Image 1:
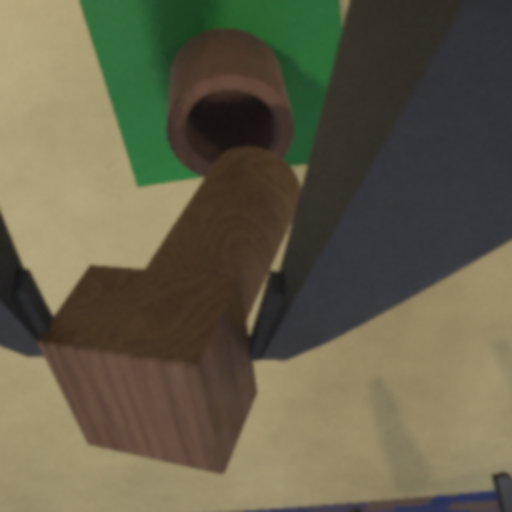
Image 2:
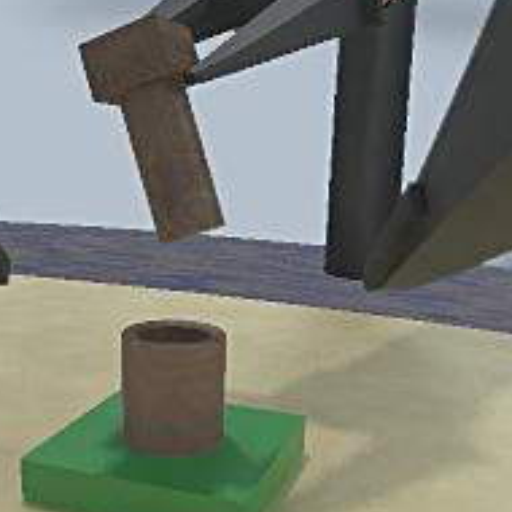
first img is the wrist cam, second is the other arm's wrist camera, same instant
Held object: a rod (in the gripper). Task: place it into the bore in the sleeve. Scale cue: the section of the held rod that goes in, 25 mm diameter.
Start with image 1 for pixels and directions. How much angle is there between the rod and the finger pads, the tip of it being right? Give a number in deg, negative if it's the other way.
20

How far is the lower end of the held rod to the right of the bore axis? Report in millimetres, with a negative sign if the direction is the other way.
5.5

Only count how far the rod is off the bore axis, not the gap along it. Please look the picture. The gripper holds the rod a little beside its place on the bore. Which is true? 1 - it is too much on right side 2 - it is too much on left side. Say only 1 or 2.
1

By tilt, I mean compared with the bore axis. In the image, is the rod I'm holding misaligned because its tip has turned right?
Yes

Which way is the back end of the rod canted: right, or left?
It's canted left.

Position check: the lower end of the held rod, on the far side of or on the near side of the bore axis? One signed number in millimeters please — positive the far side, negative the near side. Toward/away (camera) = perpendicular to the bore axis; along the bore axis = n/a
-3.0
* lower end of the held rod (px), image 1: (255, 187)
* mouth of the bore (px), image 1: (230, 131)
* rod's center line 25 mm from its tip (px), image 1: (225, 241)
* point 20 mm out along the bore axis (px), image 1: (233, 164)
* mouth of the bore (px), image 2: (173, 332)
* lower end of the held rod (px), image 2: (192, 234)
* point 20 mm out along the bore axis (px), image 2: (174, 280)
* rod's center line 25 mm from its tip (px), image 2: (173, 169)
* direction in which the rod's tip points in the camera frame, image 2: [0.27, 0.95, 0.17]
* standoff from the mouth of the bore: 36.9 mm
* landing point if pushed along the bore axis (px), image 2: (190, 332)
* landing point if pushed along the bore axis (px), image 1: (247, 121)

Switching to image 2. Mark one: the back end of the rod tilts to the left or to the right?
left

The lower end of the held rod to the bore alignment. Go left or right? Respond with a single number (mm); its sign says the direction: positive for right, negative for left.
-6.3
